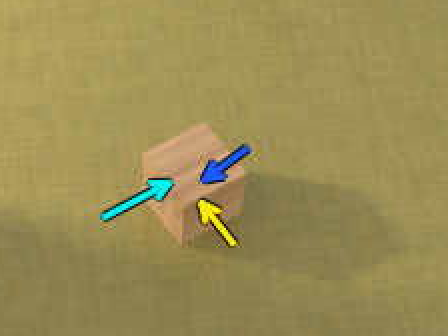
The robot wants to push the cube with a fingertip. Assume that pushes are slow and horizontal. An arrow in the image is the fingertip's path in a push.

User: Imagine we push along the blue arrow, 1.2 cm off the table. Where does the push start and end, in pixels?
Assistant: From [245, 149] to [205, 179]

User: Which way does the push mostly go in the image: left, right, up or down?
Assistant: left

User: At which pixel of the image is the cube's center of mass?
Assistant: [192, 183]

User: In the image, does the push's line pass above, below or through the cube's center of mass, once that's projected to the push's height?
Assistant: Through it

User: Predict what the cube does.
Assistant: It slides along with almost no turn.
